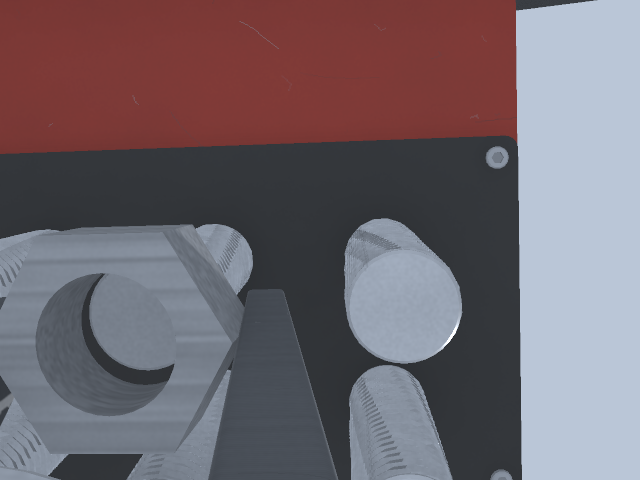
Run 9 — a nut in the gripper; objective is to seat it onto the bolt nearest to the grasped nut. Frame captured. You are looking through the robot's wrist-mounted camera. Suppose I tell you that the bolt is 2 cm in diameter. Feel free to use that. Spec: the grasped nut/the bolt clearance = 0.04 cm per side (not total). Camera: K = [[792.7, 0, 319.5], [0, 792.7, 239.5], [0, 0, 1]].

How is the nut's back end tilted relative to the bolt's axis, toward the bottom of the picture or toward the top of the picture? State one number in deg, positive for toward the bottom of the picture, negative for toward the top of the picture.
-0.6
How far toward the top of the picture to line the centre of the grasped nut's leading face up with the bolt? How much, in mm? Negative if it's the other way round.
+1
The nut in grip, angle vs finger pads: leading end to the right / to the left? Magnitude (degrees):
Right, 3.4°
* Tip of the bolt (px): [144, 315]
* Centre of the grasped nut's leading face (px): [142, 322]
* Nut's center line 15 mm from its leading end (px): [110, 342]
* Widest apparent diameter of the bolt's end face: 108 px
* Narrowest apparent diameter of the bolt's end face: 105 px
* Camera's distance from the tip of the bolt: 13.7 cm
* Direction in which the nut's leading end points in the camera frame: [0.09, -0.09, 0.99]
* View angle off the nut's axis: 20.8°
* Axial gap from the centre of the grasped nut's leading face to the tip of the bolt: 2 mm
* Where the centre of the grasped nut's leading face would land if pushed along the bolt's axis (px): [146, 320]
